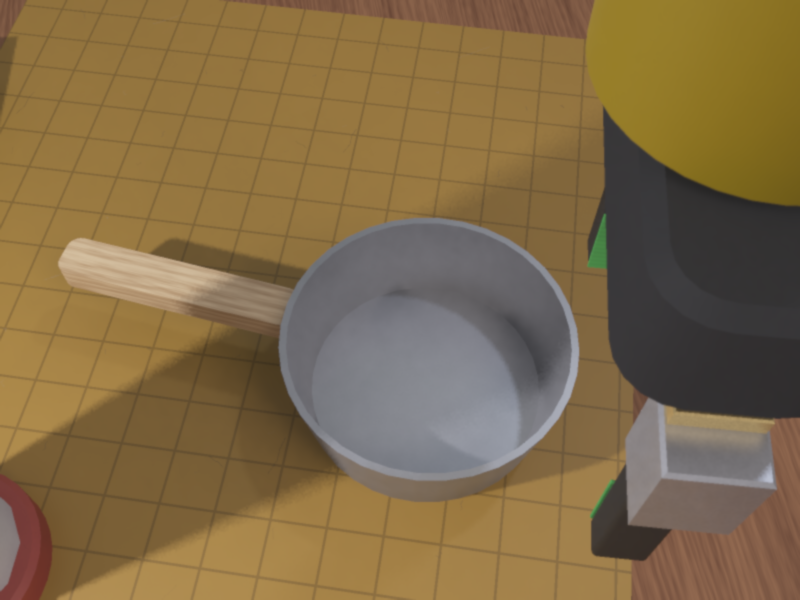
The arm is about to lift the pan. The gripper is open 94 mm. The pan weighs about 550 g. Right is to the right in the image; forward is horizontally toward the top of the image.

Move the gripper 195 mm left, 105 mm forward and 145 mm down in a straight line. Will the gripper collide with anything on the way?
No
